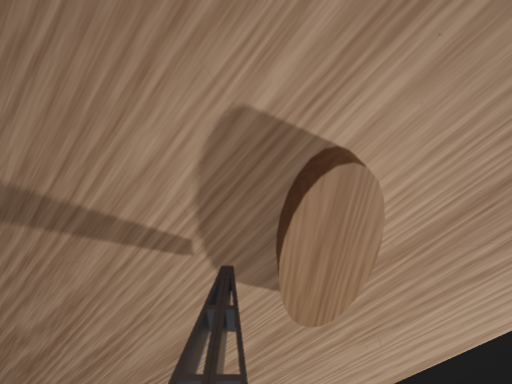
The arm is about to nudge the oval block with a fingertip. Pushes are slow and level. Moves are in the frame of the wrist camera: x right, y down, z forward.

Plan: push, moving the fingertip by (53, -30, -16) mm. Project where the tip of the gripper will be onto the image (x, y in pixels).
(344, 216)

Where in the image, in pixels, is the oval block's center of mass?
(322, 246)

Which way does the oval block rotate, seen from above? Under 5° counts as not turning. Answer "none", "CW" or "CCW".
CW
